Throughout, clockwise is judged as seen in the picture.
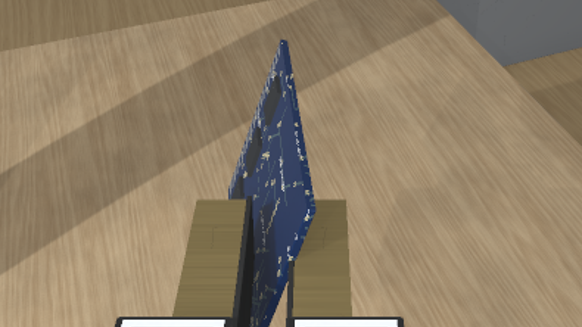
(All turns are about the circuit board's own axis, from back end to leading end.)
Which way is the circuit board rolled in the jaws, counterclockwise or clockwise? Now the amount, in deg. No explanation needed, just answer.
18.4° clockwise
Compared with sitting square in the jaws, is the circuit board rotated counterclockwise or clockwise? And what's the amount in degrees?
18.4° clockwise
